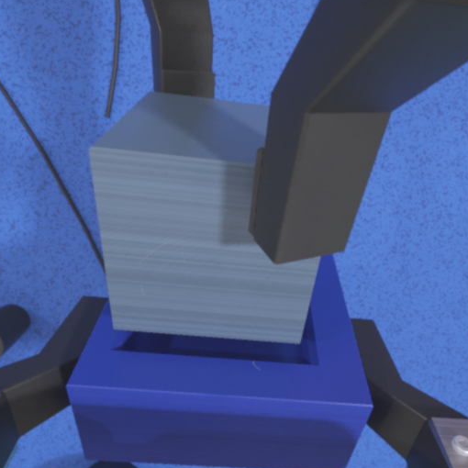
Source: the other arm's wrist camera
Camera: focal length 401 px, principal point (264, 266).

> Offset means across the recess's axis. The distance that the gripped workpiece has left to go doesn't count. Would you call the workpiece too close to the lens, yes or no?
Yes

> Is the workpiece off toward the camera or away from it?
toward

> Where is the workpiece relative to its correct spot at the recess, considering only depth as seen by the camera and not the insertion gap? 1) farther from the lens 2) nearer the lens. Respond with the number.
2

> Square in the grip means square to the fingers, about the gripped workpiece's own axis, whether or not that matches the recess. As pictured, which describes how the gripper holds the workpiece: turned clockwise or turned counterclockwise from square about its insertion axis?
It's held turned clockwise from square.

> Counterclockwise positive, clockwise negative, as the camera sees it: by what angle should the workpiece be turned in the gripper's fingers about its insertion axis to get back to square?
26°

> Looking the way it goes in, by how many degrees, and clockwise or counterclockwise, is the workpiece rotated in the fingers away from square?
It's rotated 26° clockwise away from square.

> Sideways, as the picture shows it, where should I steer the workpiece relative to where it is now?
Further right

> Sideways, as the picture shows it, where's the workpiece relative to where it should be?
Too far left
